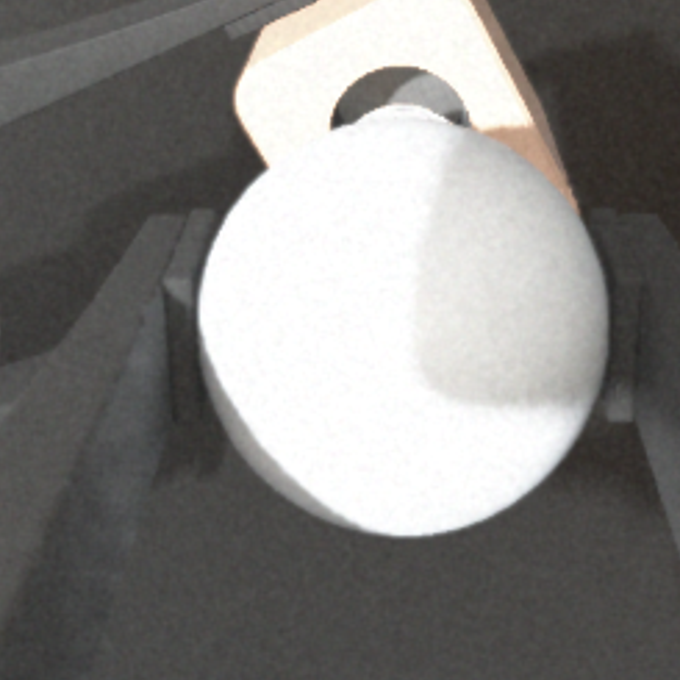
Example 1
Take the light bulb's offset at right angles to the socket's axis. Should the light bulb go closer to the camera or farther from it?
Closer
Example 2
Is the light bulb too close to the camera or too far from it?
Too far
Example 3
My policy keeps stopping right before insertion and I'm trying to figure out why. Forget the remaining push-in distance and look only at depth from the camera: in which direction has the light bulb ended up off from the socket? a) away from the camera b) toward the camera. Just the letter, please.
a
